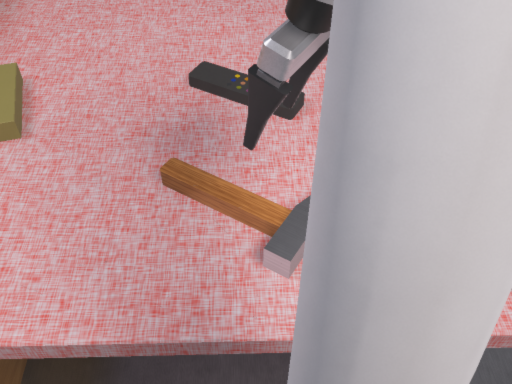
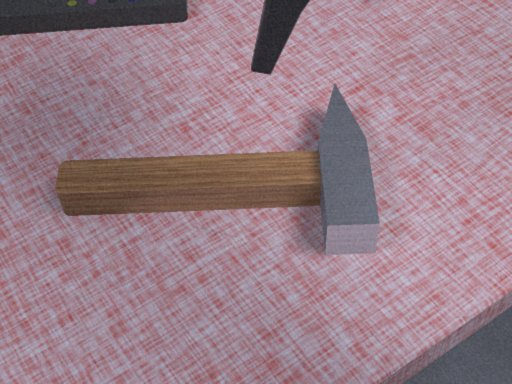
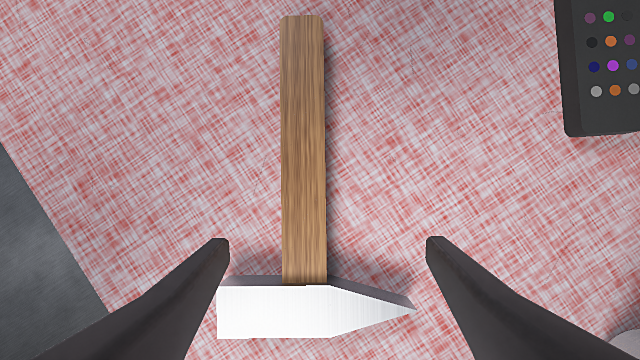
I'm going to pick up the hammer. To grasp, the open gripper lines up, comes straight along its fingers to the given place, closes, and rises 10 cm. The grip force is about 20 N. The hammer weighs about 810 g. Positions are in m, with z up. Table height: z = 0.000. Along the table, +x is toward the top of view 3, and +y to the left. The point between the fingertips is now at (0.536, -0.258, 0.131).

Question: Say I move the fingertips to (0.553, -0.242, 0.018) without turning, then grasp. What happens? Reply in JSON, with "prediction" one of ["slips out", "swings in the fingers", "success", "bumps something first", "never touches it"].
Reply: {"prediction": "swings in the fingers"}
